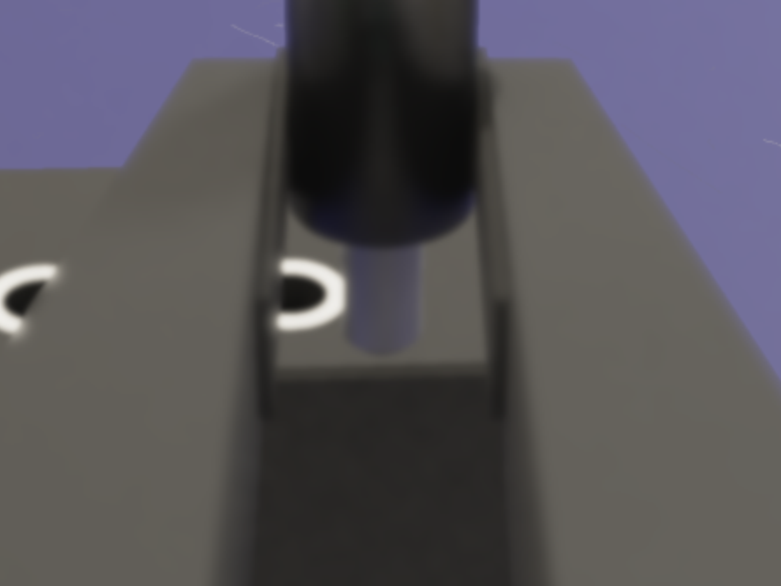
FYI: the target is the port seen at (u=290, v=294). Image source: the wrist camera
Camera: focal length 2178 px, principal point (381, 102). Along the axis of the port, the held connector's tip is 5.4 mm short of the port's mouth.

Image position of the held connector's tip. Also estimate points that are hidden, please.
(381, 339)
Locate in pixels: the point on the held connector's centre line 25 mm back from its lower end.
(381, 8)
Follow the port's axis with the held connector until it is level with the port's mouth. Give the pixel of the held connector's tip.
(379, 402)
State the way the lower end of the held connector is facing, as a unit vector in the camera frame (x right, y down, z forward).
[0.00, 0.88, 0.47]
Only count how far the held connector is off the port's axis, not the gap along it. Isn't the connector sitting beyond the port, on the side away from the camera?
No
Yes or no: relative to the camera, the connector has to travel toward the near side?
No
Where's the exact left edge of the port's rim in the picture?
(249, 293)
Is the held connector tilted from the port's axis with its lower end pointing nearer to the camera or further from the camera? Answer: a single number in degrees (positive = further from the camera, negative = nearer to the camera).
-2
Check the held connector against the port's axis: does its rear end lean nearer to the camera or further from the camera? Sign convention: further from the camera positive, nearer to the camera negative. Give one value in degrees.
2
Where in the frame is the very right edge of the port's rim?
(330, 294)
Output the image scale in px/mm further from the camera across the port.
7.7
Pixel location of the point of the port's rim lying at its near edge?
(288, 317)
